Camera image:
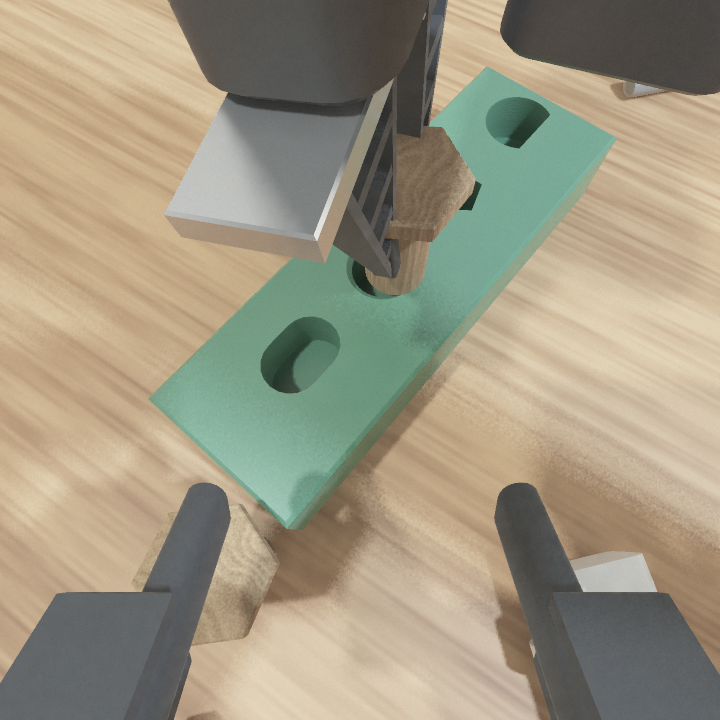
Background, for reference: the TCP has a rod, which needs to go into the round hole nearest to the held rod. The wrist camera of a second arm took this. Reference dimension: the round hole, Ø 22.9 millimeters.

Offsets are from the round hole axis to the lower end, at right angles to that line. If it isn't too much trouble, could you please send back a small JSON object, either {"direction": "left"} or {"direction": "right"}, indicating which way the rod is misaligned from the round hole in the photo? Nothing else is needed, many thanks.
{"direction": "right"}

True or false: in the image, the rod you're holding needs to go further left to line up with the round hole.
True

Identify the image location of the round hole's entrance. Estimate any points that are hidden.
(382,267)

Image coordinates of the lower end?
(395,268)

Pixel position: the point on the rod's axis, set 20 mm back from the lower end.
(397,236)

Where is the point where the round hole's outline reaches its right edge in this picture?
(413,268)

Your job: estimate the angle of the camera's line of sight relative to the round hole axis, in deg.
31

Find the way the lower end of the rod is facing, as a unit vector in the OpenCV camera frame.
[0.02, 0.34, 0.94]

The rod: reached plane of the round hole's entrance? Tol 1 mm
Yes

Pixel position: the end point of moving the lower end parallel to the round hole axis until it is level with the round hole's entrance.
(395,268)

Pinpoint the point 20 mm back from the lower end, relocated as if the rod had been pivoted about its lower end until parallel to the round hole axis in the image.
(397,236)
